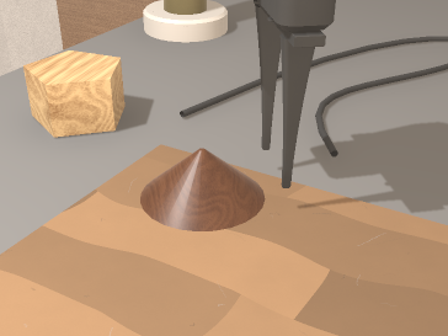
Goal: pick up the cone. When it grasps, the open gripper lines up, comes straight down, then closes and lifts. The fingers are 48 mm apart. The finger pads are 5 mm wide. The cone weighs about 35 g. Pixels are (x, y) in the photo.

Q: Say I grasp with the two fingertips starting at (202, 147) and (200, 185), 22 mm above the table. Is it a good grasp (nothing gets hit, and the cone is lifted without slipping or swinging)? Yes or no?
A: No
